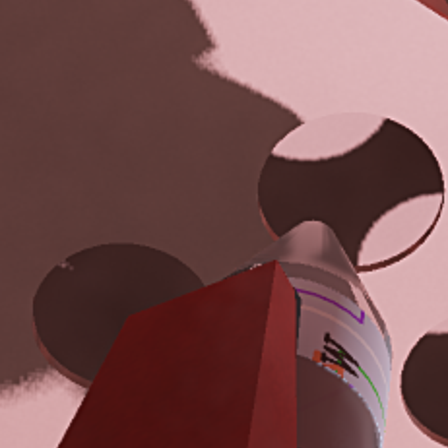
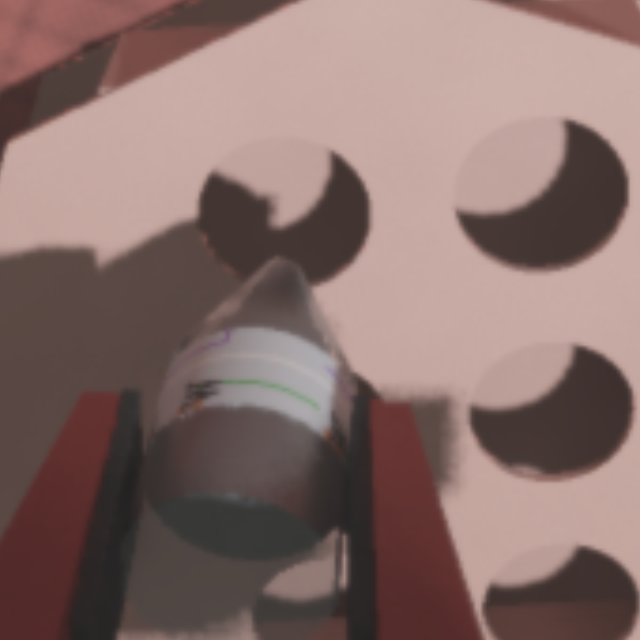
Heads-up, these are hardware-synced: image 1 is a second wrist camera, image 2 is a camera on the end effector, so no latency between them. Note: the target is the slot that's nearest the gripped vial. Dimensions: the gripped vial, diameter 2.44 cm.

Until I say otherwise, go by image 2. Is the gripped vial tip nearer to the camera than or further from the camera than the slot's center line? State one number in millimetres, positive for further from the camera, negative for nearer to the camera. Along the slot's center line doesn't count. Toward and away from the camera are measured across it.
5.7

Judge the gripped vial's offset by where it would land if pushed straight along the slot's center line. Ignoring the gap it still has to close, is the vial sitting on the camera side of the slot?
No

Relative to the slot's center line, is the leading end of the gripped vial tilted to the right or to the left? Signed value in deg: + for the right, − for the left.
4

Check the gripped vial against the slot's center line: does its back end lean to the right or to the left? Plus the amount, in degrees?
Left, 4°

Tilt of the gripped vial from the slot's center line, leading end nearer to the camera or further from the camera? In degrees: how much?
Nearer, 6°

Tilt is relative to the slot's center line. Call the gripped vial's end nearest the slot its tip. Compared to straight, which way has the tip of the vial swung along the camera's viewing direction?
Toward the camera

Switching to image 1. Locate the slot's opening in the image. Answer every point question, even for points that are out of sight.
[351, 194]

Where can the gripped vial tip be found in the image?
[313, 240]

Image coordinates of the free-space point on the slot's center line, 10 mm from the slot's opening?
[352, 239]

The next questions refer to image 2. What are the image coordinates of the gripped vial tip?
[282, 275]

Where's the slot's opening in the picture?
[284, 215]

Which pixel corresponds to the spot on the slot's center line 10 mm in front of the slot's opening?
[281, 253]

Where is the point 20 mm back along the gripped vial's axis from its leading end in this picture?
[264, 377]

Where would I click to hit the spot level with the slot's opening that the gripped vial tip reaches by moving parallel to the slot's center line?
[284, 250]

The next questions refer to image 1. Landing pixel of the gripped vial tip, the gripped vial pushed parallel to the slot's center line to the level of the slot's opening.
[313, 211]

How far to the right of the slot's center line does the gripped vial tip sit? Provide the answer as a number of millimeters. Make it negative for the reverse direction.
-5.2

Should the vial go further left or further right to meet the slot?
right
